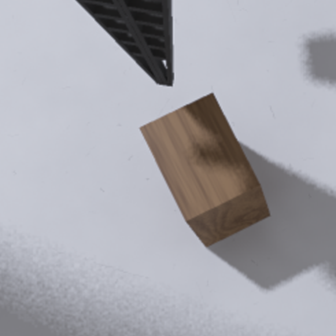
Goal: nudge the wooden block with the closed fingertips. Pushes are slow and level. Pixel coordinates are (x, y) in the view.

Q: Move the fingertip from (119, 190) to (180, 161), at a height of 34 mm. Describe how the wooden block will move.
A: It slides, and turns clockwise by about 15° (seen from above).
